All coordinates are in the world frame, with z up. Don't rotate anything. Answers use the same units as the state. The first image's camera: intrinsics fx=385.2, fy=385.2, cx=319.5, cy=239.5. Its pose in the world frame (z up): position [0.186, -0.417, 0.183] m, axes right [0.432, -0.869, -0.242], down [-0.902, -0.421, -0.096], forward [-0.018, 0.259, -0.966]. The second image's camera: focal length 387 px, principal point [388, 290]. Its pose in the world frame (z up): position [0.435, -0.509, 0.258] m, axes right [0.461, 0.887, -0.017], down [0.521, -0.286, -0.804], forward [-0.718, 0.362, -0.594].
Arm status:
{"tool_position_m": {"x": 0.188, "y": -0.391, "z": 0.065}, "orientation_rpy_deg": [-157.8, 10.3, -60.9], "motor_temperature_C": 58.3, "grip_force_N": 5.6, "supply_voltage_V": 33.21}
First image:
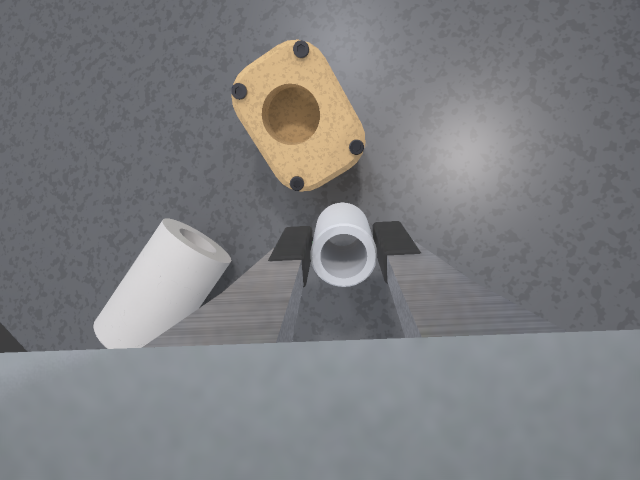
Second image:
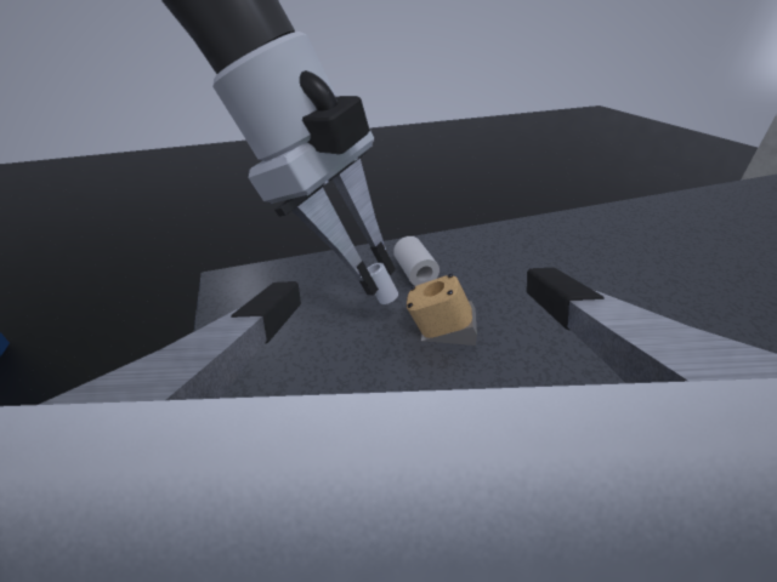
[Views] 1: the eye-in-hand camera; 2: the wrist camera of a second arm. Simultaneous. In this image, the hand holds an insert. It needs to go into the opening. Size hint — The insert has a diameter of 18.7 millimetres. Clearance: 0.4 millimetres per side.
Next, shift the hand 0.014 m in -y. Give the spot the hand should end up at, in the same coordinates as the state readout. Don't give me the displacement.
{"x": 0.188, "y": -0.405, "z": 0.065}

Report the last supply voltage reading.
33.21 V
